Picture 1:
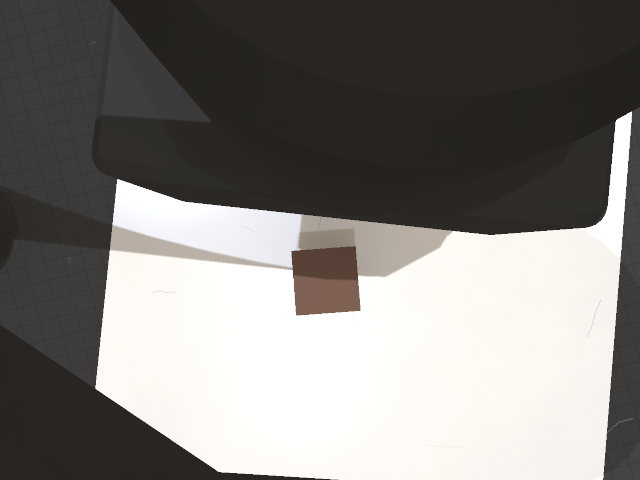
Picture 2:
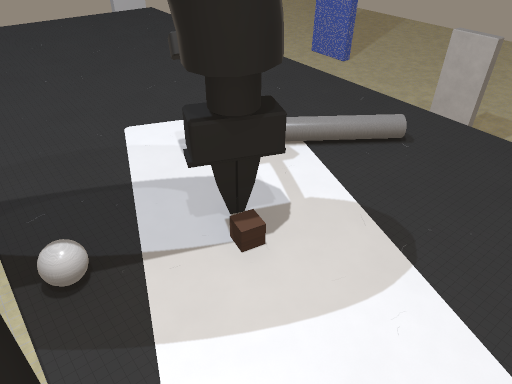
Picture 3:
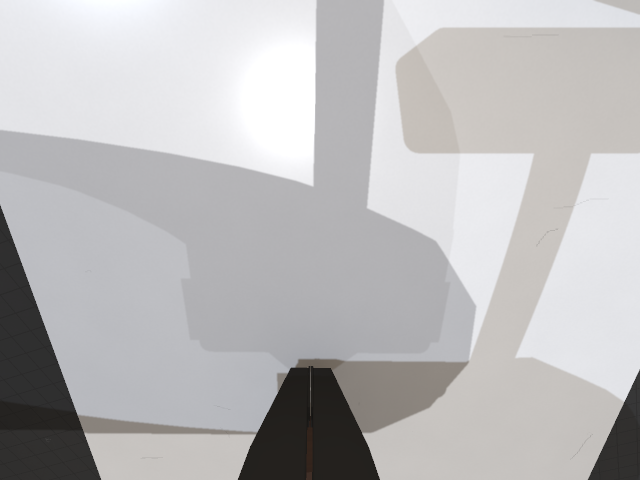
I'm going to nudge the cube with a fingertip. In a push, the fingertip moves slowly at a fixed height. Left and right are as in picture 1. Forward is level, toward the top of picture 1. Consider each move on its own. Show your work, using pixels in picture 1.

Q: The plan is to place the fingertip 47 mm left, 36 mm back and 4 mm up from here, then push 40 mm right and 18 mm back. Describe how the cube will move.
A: Center of mass: (325, 278)
Path: (221, 270) to (319, 315)
Looking along the push, its line passes 15 mm right of the center of mass.
Pushing on the right turns it counterclockwise.
Answer: It slides, and turns counterclockwise by about 50° (seen from above).

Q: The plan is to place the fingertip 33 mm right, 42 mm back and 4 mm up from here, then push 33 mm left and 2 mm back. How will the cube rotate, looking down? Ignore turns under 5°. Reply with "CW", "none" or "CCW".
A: Center of mass: (325, 278)
Path: (416, 285) to (336, 291)
Looking along the push, its line passes 6 mm left of the center of mass.
Pushing on the left turns it clockwise.
Answer: CW

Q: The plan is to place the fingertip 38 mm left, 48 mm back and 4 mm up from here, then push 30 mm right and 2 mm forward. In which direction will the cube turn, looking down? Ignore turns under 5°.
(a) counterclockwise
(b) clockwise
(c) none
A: Center of mass: (325, 278)
Path: (243, 300) to (315, 294)
Looking along the push, its line passes 7 mm right of the center of mass.
Pushing on the right turns it counterclockwise.
Answer: a

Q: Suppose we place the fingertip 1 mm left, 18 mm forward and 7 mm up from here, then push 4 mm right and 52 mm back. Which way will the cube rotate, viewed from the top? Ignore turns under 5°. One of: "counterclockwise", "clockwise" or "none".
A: Center of mass: (325, 278)
Path: (332, 136) to (342, 265)
Looking along the push, its line passes 7 mm left of the center of mass.
Pushing on the left turns it clockwise.
Answer: clockwise

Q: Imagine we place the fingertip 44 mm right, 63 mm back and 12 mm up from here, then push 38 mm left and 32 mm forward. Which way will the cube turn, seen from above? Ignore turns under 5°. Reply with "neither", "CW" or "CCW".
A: Center of mass: (325, 278)
Path: (449, 342) to (351, 260)
Looking along the push, its line passes 12 mm right of the center of mass.
Pushing on the right turns it counterclockwise.
Answer: CCW
